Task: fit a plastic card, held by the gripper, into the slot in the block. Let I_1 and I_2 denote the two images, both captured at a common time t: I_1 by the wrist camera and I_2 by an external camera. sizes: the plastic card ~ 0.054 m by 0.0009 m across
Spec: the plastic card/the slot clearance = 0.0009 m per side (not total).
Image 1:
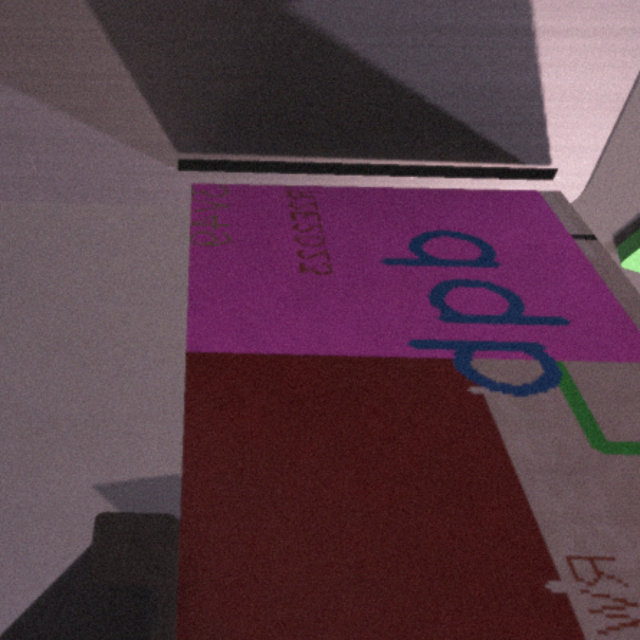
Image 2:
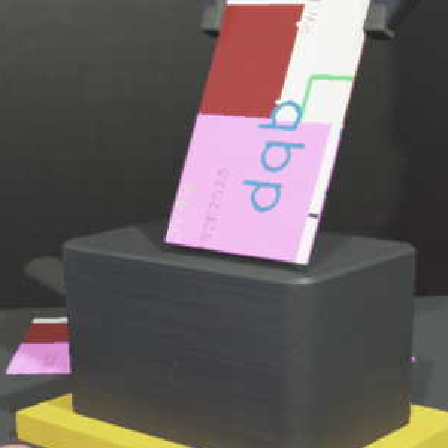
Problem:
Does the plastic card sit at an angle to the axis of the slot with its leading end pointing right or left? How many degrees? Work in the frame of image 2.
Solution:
15° left
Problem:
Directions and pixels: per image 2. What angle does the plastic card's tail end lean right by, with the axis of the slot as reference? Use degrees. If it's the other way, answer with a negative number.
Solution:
15
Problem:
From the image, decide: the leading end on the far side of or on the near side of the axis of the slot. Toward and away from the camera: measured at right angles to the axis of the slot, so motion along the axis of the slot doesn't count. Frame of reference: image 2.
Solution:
near side
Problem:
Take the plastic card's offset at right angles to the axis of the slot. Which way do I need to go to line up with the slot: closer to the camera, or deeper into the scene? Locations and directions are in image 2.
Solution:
Deeper into the scene.
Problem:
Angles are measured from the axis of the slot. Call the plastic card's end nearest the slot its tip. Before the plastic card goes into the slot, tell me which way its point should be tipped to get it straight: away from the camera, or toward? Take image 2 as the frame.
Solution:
Away
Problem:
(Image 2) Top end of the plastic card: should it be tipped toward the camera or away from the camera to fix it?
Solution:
toward
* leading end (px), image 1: (374, 189)
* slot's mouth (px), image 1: (365, 169)
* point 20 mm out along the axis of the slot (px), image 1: (379, 282)
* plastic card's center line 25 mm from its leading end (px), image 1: (407, 279)
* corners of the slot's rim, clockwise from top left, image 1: (177, 158), (558, 168), (553, 180), (177, 170)
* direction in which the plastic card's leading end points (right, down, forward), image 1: [0.03, -0.38, 0.92]
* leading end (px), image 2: (232, 252)
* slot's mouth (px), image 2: (231, 260)
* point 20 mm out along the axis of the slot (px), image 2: (230, 194)
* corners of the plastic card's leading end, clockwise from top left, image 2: (168, 242), (301, 263), (303, 264), (170, 242)
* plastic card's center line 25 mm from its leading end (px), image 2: (253, 172)
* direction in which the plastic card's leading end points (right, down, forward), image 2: [-0.25, 0.97, -0.02]
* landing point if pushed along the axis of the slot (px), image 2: (232, 261)
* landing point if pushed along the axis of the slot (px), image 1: (372, 174)
